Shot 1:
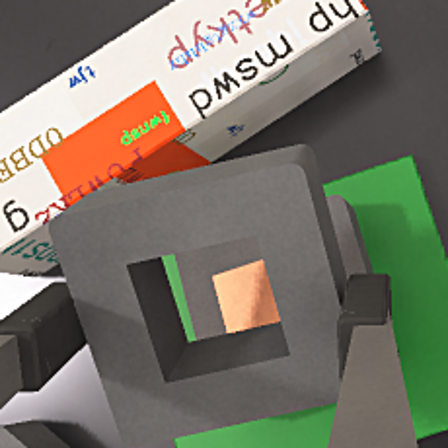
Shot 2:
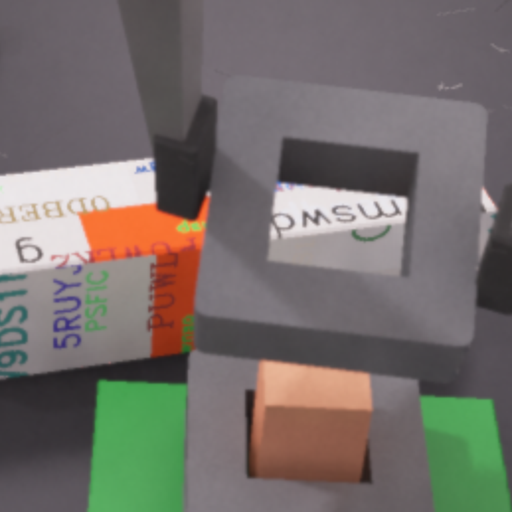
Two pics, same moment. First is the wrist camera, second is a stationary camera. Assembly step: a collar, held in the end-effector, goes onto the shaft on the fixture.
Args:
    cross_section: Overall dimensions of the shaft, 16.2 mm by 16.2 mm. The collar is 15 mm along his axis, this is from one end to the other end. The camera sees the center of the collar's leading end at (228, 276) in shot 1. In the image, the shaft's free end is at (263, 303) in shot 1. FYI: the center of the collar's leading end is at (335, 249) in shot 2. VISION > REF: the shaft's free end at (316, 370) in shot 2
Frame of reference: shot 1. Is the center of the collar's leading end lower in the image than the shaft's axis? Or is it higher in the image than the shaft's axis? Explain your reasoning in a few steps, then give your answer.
Leading end at (228, 276), shaft at (263, 303)
Gap along the axis ≈ 21.4 mm
Pushed straight on, it lands at (262, 284)
Its miss has a component of 18.8 px up in the image
Scale that way ≈ 5.3 px/mm
Offset = 18.8 / 5.3 = 3.5 mm
=> higher
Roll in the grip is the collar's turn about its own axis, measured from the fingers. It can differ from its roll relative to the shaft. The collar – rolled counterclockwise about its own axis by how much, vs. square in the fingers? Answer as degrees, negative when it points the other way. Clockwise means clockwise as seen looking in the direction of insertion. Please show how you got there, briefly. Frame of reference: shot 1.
Across its leading end, its midline runs from (117, 301) to (340, 251)
Square in the fingers, that would run from (113, 280) to (343, 272)
So it's rolled about 11° counterclockwise
=> +11
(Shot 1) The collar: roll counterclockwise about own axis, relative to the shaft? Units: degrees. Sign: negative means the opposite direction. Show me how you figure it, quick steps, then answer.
Across its leading end, its midline runs from (117, 301) to (340, 251)
Matched to the shaft, that would run from (122, 311) to (336, 240)
So it's rolled about 6° clockwise
=> -6
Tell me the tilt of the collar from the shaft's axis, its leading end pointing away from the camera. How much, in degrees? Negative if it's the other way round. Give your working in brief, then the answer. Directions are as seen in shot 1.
Leading end at (228, 276)
10 mm back along its center line: (216, 299)
If it were straight, that would be at (209, 271)
The difference has a component of 11.1 px closer to the camera
At about 6.26 px/mm, that's 11.1 / 6.26 = 1.8 mm
Its back end leans asin(1.8 / 10) = 10° that way, so its leading end points farther from the camera
=> +10
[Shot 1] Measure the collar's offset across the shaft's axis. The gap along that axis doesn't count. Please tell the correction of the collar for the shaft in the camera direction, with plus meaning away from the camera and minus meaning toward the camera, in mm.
-1.0 mm
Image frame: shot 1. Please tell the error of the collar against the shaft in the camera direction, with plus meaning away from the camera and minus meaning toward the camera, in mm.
+1.0 mm
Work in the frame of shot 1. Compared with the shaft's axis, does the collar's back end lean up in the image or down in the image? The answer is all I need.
down
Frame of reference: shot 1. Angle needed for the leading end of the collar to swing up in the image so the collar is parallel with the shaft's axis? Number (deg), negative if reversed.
-23
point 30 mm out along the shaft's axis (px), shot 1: (212, 295)
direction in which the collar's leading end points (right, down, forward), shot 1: [-0.03, -0.23, 0.97]
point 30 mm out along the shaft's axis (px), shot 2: (337, 218)
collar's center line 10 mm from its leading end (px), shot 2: (341, 219)
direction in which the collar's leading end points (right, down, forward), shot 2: [-0.02, 0.42, 0.91]
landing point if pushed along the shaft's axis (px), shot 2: (320, 354)
